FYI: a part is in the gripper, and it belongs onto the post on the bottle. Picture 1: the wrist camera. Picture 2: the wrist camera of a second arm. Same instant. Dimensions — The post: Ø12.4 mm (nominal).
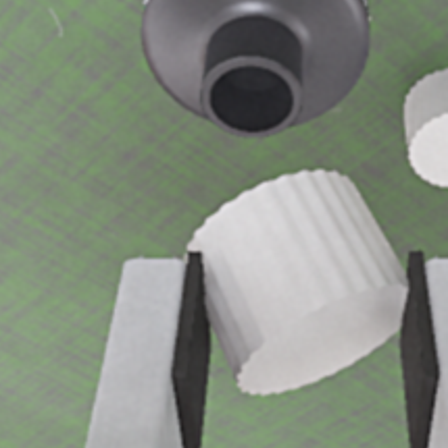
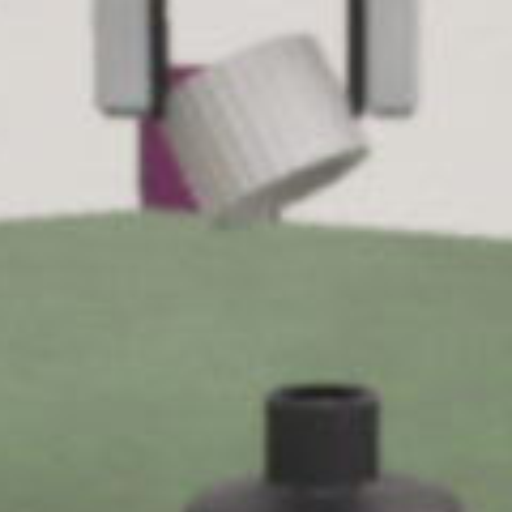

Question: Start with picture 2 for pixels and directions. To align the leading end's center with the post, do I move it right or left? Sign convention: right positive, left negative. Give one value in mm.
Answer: 3.1

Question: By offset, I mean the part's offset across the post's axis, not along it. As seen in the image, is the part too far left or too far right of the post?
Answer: Too far left

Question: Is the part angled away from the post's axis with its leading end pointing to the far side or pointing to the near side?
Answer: Near side

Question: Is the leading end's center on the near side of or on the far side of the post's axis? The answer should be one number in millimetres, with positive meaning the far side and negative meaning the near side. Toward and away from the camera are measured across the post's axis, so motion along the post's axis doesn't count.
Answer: -0.2

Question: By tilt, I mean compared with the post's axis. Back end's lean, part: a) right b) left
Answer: b

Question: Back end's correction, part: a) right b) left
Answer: a
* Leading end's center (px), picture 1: (272, 229)
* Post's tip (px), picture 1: (251, 100)
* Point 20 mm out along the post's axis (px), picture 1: (242, 217)
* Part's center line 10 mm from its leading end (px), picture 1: (314, 311)
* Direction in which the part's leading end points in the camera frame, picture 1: [-0.43, -0.76, 0.49]
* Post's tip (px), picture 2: (321, 392)
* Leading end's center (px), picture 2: (291, 189)
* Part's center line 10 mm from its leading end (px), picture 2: (250, 105)
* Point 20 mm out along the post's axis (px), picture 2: (321, 205)
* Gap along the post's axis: 21.7 mm
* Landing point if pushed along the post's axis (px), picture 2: (292, 393)
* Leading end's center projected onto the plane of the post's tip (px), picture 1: (277, 99)

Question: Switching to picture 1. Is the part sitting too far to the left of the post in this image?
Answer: No
